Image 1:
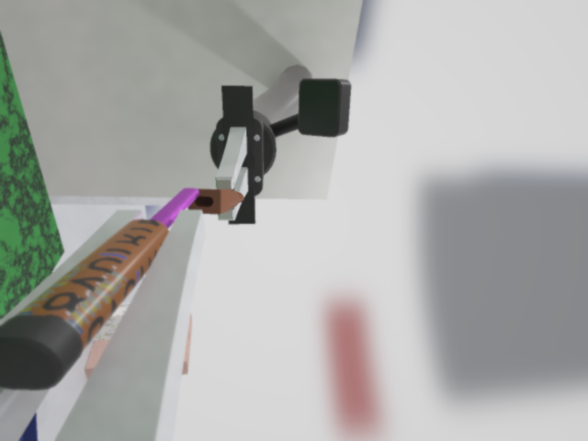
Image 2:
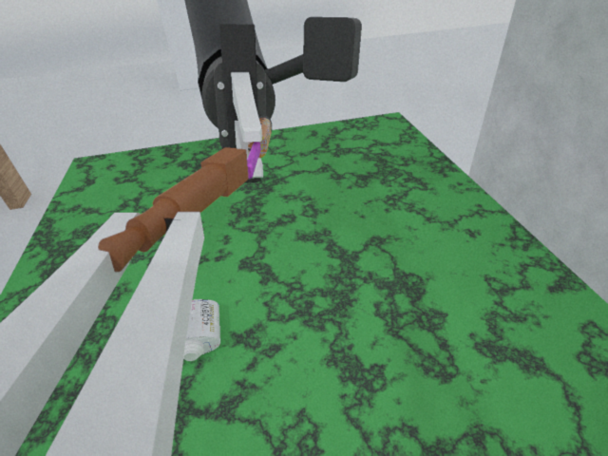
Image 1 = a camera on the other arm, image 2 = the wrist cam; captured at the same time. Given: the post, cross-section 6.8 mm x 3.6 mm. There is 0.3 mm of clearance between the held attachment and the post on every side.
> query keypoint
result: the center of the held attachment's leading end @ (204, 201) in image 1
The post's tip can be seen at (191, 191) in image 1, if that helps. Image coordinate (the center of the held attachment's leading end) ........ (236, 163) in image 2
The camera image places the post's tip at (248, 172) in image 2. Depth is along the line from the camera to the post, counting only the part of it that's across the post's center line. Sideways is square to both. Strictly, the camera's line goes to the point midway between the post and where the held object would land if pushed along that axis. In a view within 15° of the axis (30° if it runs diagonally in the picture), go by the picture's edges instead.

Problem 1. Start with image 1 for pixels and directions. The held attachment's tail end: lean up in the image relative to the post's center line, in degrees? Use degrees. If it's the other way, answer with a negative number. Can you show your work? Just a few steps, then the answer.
Leading end at (204, 201)
50 mm back along its center line: (228, 198)
If it were straight, that would be at (228, 171)
The difference has a component of 26.4 px down in the image
At about 1.83 px/mm, that's 26.4 / 1.83 = 14.4 mm
Its tail end leans asin(14.4 / 50) = 17° that way, so its leading end points up in the image
Final answer: -17
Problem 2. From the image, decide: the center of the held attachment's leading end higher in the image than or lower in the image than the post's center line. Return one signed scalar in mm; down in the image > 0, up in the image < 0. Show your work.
Leading end at (204, 201), post at (191, 191)
Gap along the axis ≈ 1.6 mm
Pushed straight on, it lands at (203, 202)
Its miss has a component of 11.1 px down in the image
Scale that way ≈ 2.46 px/mm
Offset = 11.1 / 2.46 = 4.5 mm
Final answer: 4.5
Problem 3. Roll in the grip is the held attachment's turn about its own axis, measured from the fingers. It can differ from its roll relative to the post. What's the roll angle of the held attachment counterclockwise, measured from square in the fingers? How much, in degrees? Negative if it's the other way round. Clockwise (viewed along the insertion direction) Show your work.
Across its leading end, its midline runs from (204, 214) to (204, 189)
Square in the fingers, that would run from (204, 214) to (204, 189)
So it's rolled about 0°
Final answer: 0
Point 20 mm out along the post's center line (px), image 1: (204, 178)
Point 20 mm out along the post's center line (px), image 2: (242, 189)
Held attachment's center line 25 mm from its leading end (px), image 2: (207, 184)
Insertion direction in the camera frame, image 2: [-0.02, -0.46, 0.89]
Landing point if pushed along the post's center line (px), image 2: (237, 162)
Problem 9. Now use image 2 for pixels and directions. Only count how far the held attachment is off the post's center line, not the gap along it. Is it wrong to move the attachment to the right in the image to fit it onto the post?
No
